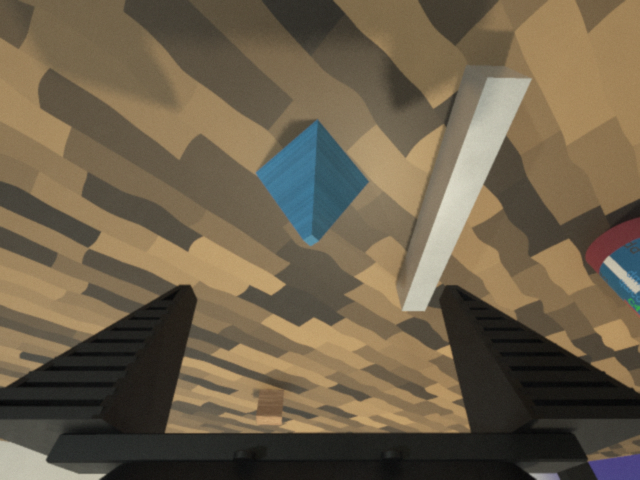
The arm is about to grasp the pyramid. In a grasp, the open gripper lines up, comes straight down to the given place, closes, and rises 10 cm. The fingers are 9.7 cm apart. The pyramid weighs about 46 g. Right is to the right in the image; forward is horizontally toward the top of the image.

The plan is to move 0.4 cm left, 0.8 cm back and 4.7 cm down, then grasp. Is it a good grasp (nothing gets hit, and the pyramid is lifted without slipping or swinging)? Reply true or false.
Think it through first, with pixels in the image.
Open fingertips: (220, 231) and (403, 231)
Their height above the table: 3.9 cm
Way in: clear.
The fingers overlap it by 1.4 cm from their tips.
They meet a corner or a slope.
That's too steep for friction to hold.
Answer: false

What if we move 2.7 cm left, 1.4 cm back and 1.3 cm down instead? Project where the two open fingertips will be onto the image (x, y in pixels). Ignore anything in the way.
(153, 288) and (366, 288)

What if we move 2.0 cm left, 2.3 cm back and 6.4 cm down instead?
(205, 230) and (364, 231)
